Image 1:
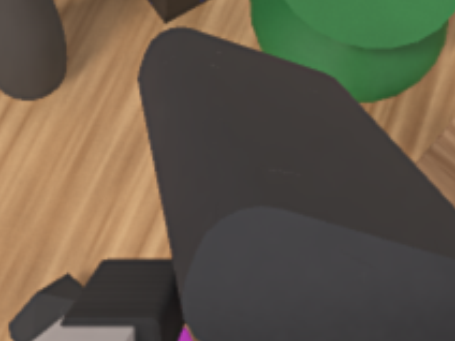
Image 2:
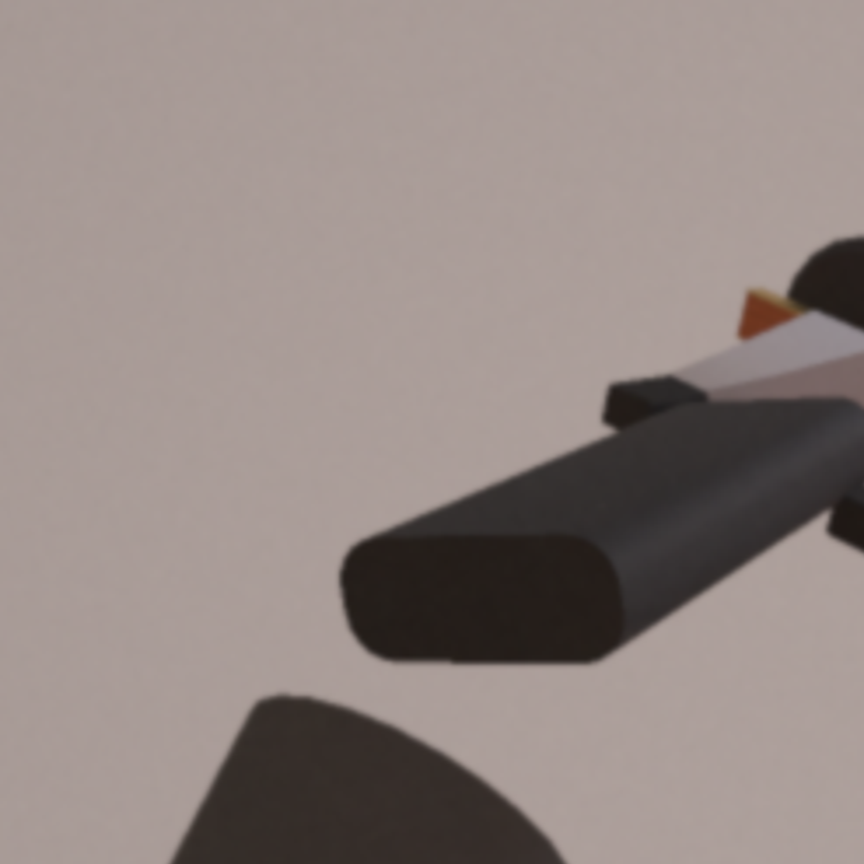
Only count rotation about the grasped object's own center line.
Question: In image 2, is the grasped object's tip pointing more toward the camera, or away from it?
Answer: toward

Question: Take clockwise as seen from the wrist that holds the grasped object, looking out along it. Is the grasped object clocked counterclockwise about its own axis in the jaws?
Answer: no

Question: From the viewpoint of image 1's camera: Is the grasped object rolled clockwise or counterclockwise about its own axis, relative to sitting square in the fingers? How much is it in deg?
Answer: clockwise, 22°

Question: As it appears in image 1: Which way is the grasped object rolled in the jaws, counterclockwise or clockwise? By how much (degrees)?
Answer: clockwise, 22°
